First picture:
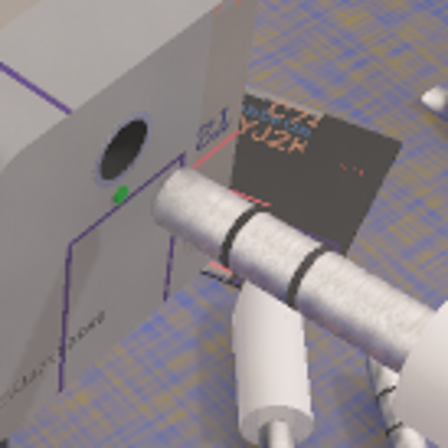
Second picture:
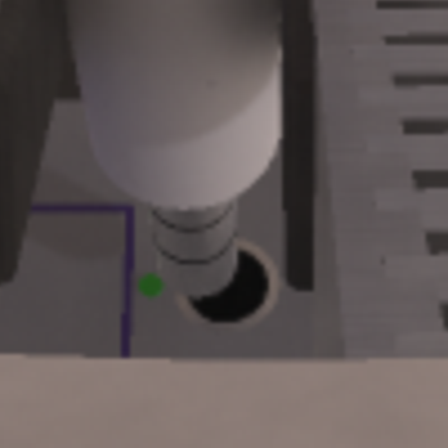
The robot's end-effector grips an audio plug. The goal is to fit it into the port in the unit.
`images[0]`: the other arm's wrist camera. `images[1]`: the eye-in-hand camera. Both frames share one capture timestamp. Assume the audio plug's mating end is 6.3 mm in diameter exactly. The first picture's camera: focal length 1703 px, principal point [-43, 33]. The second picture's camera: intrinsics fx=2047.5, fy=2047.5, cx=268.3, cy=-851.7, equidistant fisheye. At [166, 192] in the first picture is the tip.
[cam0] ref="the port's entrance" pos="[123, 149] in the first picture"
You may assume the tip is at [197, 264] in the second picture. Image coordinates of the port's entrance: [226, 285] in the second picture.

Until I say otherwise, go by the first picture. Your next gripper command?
Tilt the audio plug's back end 3° down in the image and 4° away from the camera, pivoting on its tip. Shift the audio plug 1.1 mm up in the image and 1.4 mm towards the camera. Then slide it straight in.
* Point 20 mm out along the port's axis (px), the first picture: [290, 262]
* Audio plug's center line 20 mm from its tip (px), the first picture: [339, 296]
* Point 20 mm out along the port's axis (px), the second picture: [197, 204]
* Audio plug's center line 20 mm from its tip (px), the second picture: [189, 176]
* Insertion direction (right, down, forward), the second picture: [0.09, 0.76, 0.64]
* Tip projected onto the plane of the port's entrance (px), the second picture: [205, 286]
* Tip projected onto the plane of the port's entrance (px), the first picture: [122, 162]
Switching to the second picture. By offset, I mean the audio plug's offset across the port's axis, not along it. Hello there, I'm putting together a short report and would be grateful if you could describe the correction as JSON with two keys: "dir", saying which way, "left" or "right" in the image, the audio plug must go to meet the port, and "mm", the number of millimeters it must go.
{"dir": "right", "mm": 1.7}
